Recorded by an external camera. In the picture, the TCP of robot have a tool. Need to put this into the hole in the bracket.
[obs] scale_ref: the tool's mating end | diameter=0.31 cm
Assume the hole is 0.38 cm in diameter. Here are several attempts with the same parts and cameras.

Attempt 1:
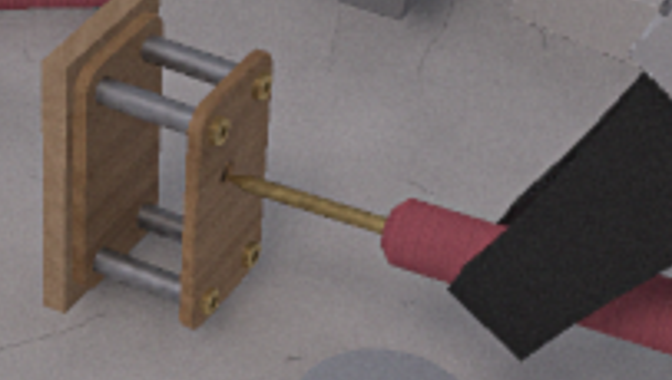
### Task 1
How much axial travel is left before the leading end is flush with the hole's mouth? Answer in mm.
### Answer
0 mm

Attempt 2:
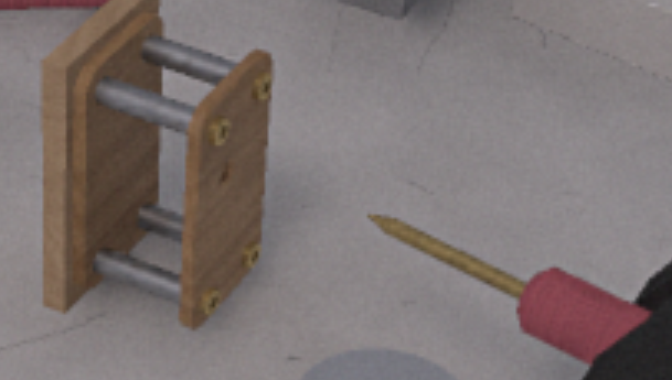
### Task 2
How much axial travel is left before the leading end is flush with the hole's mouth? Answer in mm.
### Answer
27 mm

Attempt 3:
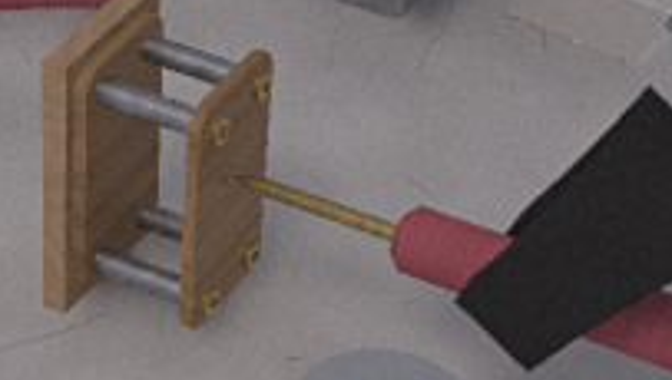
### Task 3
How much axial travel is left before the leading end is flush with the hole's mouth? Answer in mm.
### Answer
1 mm

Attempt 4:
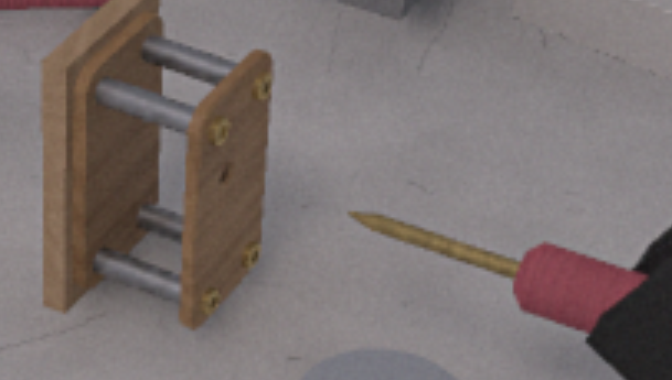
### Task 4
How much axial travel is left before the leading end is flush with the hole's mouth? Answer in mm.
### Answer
24 mm

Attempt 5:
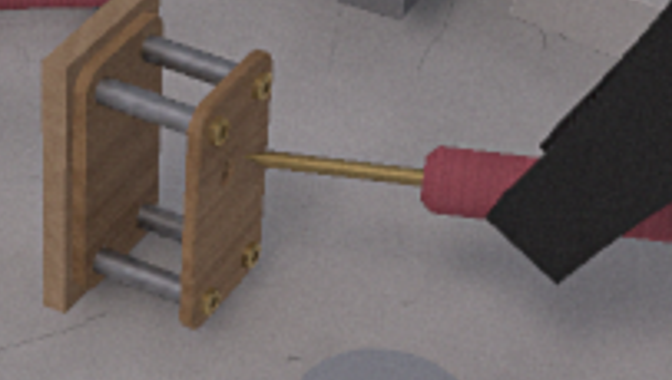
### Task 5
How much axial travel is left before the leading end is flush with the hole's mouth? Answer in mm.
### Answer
0 mm

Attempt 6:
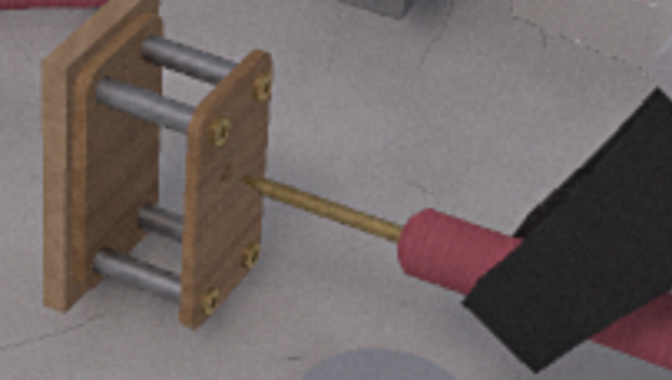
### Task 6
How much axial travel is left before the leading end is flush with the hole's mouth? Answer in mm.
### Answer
3 mm

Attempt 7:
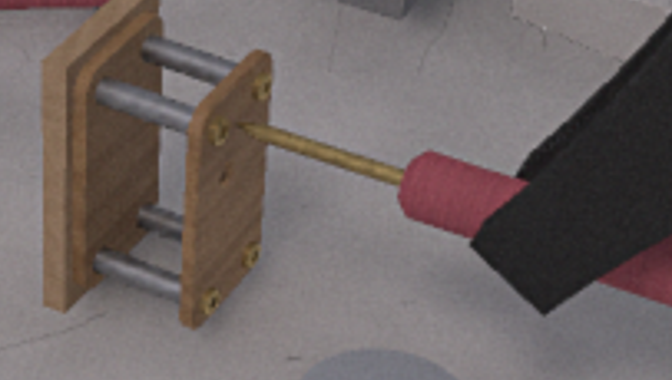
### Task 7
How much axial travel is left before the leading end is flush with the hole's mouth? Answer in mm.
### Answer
1 mm
